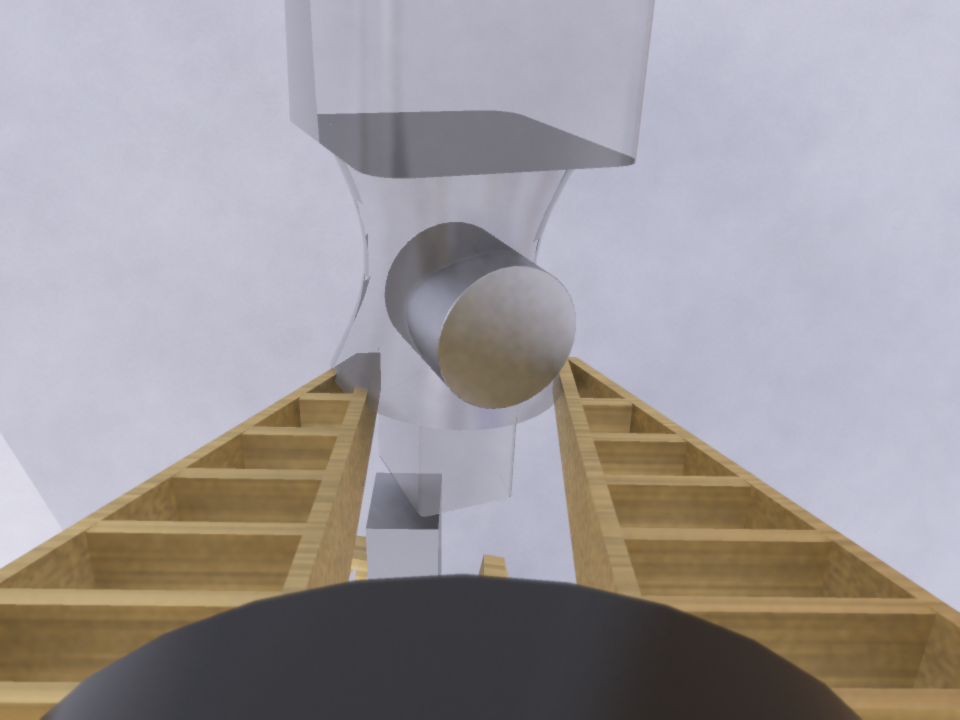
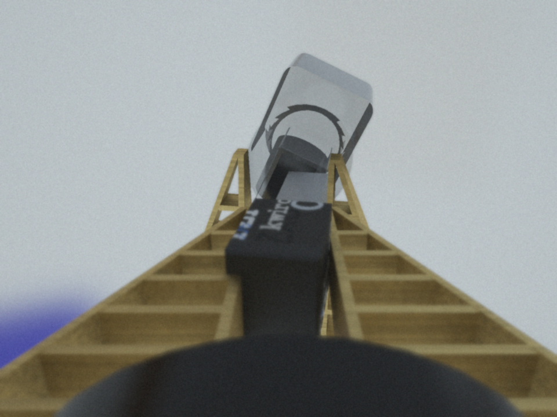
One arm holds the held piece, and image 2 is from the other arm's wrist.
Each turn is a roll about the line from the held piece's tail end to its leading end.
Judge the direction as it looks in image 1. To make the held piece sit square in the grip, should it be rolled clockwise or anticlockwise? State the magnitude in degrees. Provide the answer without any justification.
Clockwise, 24.2°
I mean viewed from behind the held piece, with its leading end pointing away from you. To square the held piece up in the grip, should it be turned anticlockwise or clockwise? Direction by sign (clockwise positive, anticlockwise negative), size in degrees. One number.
24.2
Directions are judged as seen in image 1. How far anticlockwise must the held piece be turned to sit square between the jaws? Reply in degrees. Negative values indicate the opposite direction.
-24.2
